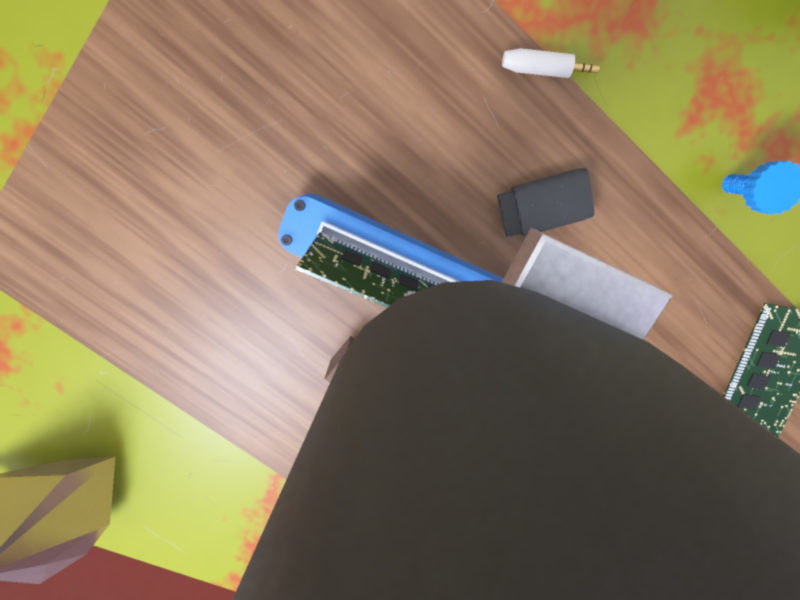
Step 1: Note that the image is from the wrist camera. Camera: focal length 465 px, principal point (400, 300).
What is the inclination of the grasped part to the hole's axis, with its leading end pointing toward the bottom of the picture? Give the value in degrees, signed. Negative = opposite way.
-8
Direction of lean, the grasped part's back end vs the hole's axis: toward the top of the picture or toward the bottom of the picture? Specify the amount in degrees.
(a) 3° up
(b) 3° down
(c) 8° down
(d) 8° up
c
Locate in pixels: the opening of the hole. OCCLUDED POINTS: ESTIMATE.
(412, 269)
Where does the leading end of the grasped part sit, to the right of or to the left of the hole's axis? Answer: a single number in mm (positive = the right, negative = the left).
-1
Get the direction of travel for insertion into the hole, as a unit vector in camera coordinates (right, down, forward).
[0.00, -0.30, 0.95]
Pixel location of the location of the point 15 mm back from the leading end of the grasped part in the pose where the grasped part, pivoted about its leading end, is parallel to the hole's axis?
(412, 281)
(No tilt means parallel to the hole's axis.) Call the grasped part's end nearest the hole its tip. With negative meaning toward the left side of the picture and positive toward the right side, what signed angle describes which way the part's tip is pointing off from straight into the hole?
+3°
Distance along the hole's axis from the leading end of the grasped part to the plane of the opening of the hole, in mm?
Can't tell exactly when looking along the axis: about 0 to 16 mm. A look from the side would help.
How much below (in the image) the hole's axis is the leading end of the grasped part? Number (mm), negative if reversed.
0
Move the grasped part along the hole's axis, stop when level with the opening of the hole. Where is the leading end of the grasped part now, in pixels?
(411, 268)
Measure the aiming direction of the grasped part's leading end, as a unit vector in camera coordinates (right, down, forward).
[0.05, -0.43, 0.90]
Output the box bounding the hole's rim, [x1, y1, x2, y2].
[321, 225, 500, 309]
